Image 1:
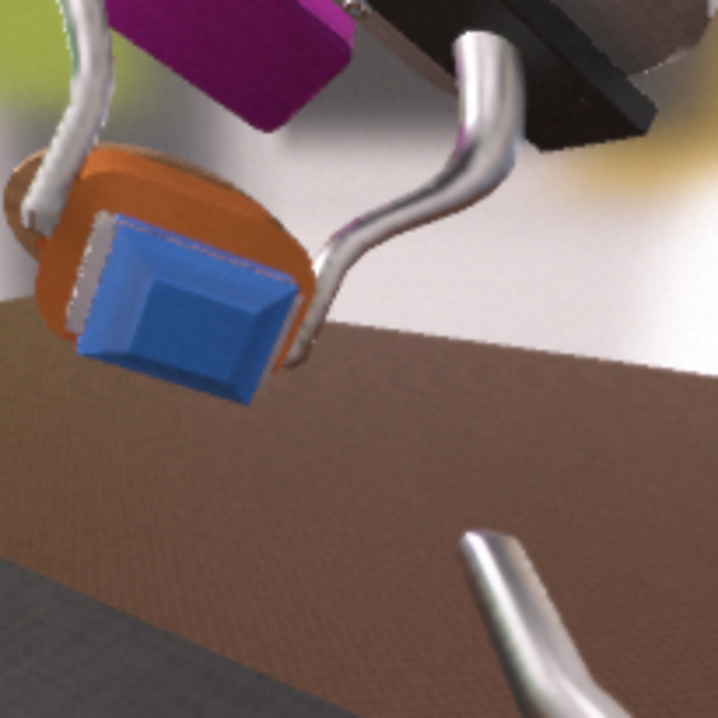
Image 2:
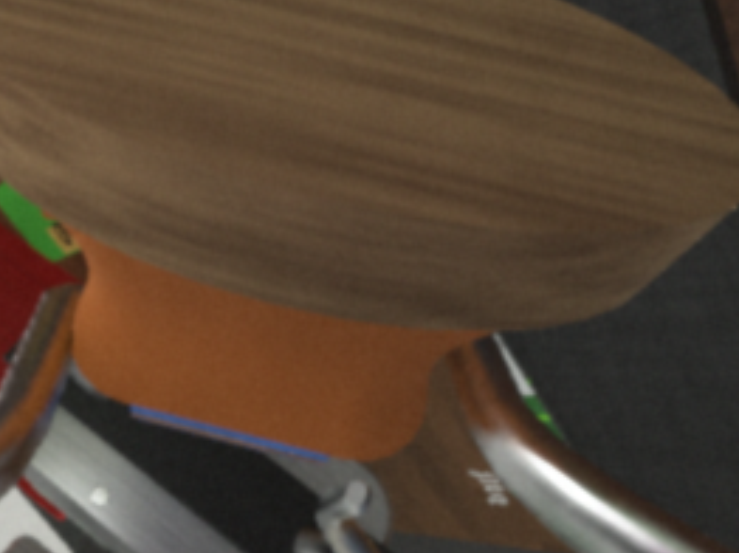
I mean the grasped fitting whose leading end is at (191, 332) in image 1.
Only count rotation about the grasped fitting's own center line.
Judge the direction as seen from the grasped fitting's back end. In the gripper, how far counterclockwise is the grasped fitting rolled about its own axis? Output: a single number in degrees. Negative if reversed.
-11.8
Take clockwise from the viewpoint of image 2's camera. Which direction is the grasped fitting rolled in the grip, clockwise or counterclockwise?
clockwise
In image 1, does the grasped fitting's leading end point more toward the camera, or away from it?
toward
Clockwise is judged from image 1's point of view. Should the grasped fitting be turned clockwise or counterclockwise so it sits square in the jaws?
clockwise
